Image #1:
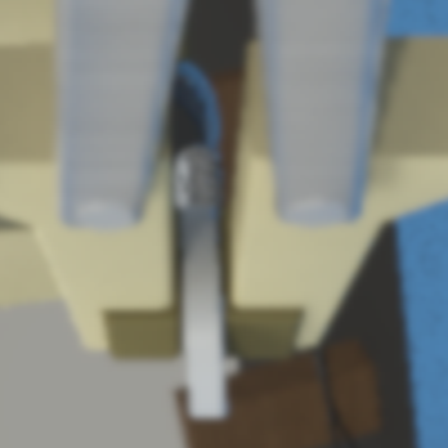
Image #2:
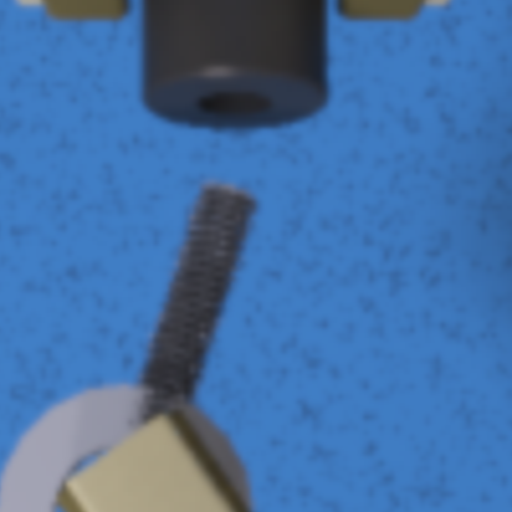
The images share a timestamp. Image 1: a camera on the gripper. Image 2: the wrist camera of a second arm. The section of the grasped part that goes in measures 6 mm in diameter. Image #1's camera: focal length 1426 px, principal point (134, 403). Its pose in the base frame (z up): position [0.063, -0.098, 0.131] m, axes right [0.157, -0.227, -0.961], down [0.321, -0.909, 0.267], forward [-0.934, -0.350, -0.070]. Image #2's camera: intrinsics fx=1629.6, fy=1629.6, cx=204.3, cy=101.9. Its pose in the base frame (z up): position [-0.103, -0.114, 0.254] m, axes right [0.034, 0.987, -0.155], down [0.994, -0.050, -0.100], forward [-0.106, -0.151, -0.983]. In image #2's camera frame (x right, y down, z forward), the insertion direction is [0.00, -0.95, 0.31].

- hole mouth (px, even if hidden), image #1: (141, 156)
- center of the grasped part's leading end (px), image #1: (198, 166)
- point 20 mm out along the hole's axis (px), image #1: (133, 192)
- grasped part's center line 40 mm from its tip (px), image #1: (205, 364)
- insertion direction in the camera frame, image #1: [0.05, -0.37, 0.93]
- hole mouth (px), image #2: (235, 103)
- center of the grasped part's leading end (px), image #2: (230, 192)
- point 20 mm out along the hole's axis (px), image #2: (236, 323)
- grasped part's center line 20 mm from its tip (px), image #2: (163, 398)
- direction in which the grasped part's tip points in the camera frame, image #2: [0.31, -0.91, 0.29]
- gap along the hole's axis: 0.63 cm
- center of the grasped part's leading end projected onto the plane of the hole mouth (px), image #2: (230, 127)
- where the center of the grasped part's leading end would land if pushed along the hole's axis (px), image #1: (198, 155)
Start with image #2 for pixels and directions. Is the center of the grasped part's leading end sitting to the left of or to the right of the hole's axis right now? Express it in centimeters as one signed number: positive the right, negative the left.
-0.05
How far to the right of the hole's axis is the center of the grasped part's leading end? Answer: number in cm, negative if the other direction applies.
-0.05
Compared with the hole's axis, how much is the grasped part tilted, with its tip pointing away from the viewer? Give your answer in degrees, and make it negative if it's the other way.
0
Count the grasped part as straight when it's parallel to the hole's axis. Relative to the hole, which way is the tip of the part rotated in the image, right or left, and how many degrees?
Right, 18 degrees
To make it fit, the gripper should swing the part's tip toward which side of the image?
Left
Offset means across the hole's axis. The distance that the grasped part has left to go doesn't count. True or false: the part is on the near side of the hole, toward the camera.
False
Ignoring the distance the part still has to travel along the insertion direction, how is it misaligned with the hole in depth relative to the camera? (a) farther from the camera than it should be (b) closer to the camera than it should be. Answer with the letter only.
a
